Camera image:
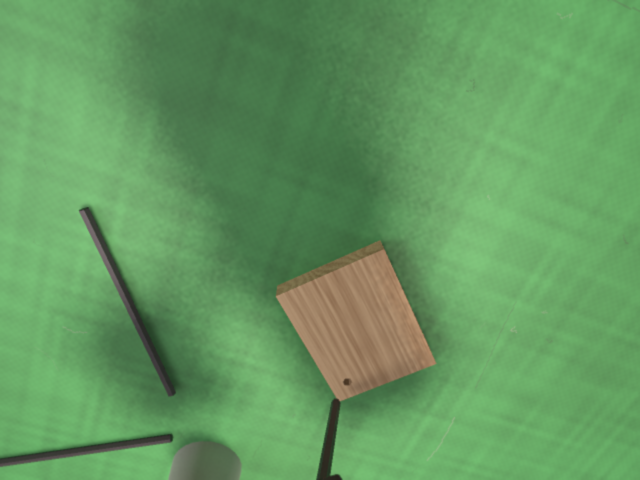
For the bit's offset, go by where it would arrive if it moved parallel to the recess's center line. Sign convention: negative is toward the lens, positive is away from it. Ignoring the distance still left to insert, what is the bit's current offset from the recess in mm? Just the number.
3.1
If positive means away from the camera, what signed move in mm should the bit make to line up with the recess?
-3.1 mm
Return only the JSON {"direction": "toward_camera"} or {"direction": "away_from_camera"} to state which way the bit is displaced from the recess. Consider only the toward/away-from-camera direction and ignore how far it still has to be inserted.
{"direction": "away_from_camera"}
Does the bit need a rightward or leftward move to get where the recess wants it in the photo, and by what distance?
Rightward, 5.0 mm
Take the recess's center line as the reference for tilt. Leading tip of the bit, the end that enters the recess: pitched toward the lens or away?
Away
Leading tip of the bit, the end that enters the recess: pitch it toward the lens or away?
Toward the lens
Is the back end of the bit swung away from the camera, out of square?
No
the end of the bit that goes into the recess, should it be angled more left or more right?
left
